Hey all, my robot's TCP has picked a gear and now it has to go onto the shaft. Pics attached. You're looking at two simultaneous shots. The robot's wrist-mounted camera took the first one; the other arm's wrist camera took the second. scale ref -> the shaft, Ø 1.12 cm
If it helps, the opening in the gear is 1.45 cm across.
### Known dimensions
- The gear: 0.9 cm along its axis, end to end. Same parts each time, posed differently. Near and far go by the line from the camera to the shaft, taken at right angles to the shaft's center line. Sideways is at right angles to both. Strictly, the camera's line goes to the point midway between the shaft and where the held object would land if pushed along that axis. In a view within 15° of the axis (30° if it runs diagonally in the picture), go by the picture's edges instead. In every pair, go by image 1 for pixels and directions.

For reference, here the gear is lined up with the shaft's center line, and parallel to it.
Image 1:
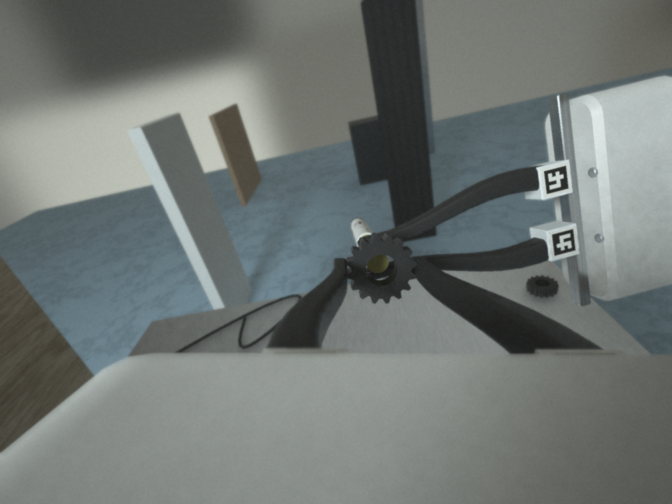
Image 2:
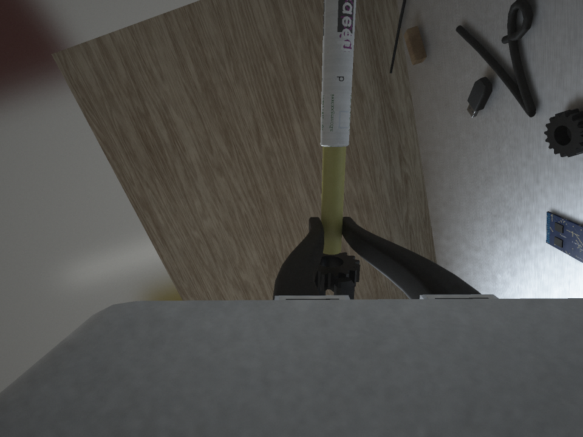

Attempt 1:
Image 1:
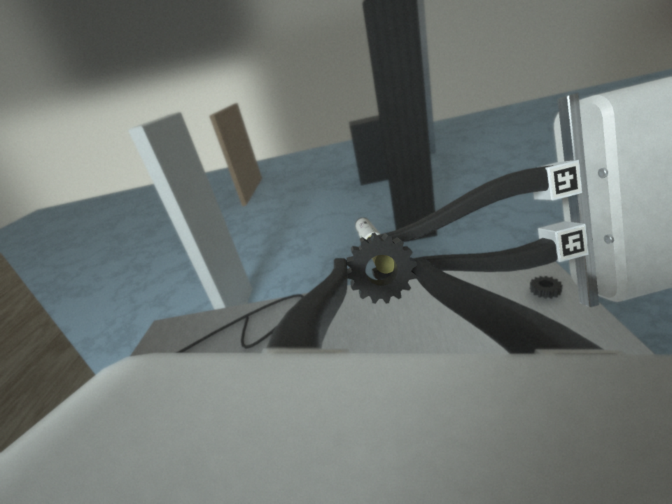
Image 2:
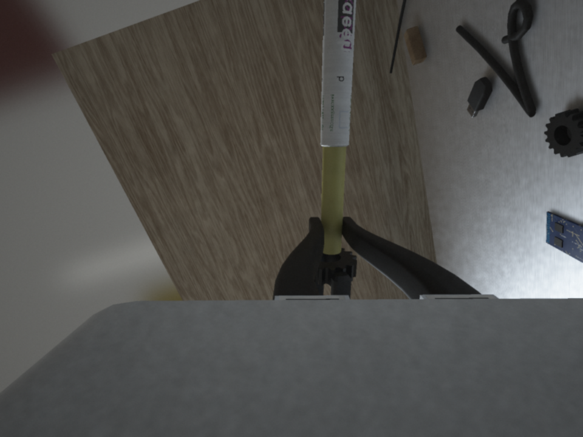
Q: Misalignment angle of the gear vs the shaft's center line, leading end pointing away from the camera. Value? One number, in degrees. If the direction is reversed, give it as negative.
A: 0.0
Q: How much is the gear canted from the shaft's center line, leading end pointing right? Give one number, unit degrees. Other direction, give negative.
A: 0.0
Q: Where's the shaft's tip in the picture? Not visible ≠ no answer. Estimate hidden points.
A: [386, 262]
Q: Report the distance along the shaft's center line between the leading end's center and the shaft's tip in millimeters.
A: 5.6 mm
